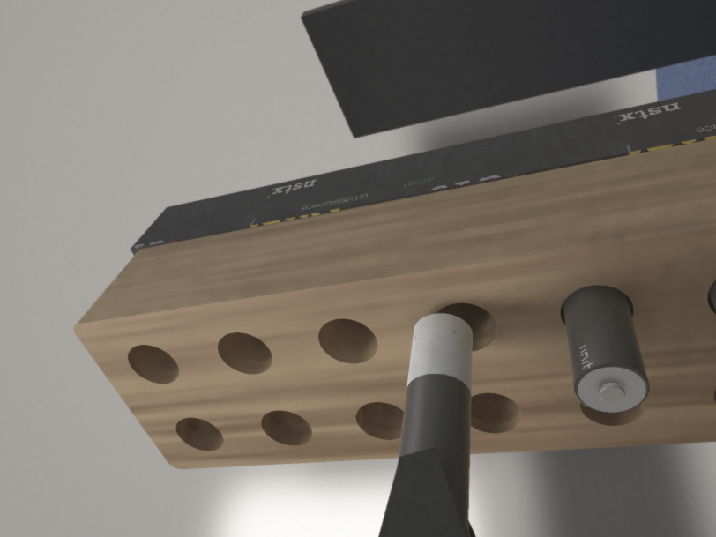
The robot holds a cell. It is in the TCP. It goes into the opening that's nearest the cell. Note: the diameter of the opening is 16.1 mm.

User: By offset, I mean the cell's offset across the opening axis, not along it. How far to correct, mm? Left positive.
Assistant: -5.0 mm
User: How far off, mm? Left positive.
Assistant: 5.0 mm
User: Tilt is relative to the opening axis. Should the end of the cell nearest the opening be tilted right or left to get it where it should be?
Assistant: right
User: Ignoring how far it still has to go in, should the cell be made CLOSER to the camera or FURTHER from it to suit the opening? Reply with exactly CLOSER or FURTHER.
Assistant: FURTHER
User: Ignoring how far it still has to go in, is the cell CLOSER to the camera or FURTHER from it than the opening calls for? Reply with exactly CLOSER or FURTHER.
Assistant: CLOSER
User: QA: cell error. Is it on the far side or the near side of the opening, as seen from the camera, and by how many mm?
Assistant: Near side, 0.7 mm
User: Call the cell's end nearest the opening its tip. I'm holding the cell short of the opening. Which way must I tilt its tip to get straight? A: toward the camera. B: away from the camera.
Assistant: B
